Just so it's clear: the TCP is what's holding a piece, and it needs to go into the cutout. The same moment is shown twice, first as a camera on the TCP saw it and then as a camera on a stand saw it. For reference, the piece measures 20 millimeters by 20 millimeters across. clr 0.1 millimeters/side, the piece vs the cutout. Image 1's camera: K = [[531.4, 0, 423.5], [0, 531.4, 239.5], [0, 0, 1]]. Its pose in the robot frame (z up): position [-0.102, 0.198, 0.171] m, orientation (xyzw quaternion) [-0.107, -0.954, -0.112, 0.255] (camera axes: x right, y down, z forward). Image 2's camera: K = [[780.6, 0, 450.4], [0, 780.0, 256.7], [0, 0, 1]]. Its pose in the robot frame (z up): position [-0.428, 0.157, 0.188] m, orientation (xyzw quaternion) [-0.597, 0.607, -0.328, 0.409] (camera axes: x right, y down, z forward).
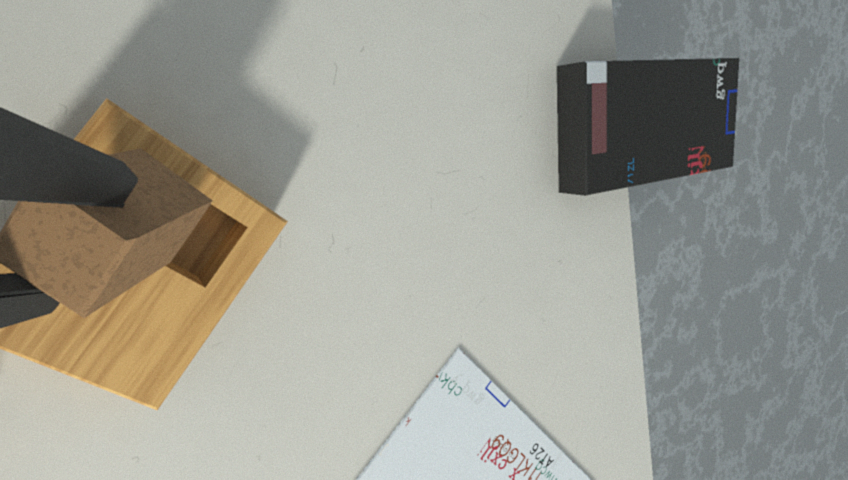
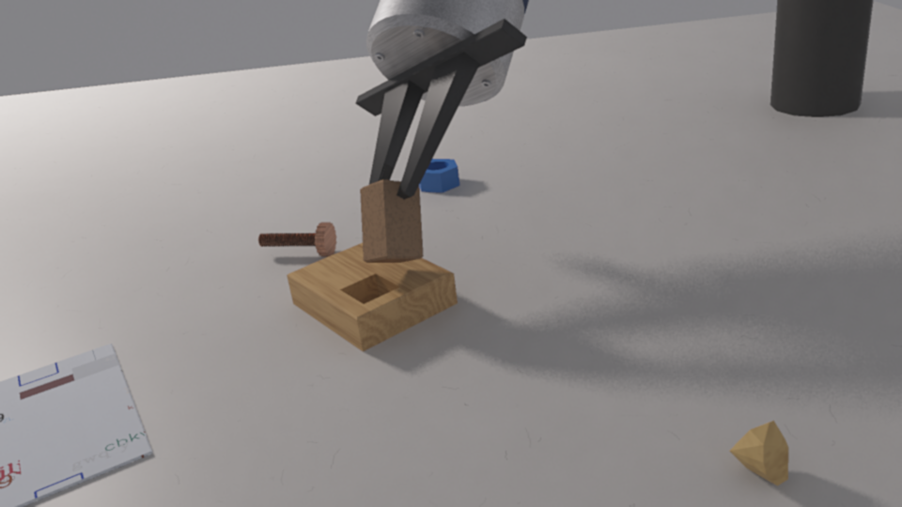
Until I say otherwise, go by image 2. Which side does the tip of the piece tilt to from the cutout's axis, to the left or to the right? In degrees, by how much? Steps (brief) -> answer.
Tip at (393, 260)
30 mm back along its center line: (390, 196)
If it were straight, that would be at (384, 201)
The difference has a component of 7.4 px to the right
At about 2.2 px/mm, that's 7.4 / 2.2 = 3.4 mm
Its tail end leans asin(3.4 / 30) = 7° that way, so its tip points to the left
Final answer: 7° left
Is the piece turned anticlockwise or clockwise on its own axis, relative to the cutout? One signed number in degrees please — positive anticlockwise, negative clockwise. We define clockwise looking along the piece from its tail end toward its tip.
1
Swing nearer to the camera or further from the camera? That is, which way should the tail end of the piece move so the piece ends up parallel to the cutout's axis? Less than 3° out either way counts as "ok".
Nearer
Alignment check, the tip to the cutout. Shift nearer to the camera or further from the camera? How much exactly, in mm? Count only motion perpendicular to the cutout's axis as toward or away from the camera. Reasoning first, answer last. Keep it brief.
Tip at (393, 260), cutout at (369, 288)
Gap along the axis ≈ 9.8 mm
Pushed straight in, it lands at (396, 279)
Its miss has a component of 4.4 px further from the camera
Scale that way ≈ 1.01 px/mm
Offset = 4.4 / 1.01 = 4.4 mm
Final answer: 4.4 mm nearer
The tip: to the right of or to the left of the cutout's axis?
Right
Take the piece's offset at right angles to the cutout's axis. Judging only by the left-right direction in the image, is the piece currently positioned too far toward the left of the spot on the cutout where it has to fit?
No
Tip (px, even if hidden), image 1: (158, 206)
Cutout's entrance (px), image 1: (194, 238)
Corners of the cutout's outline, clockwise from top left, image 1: (183, 185), (248, 227), (205, 287), (135, 249)
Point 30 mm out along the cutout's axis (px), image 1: (214, 259)
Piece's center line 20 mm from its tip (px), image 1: (109, 226)
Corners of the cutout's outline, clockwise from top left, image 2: (339, 289), (375, 273), (400, 287), (363, 304)
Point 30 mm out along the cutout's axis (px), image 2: (359, 229)
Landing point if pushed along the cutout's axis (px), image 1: (154, 202)
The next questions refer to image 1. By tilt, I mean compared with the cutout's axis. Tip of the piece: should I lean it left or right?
Left.
